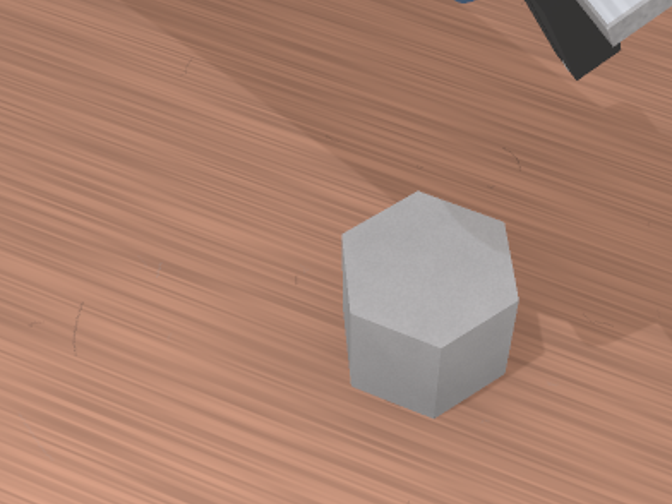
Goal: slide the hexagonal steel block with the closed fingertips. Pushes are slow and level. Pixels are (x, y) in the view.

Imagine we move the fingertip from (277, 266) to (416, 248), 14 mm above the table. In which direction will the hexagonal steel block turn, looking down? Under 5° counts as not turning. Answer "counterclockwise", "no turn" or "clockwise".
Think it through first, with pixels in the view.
In the view, it goes mostly right.
The center of mass is at (425, 306). Projected to the push's height, it's at (425, 315).
The push's line passes above the center of mass.
Pushing right, above the center of mass, turns it clockwise.
Answer: clockwise
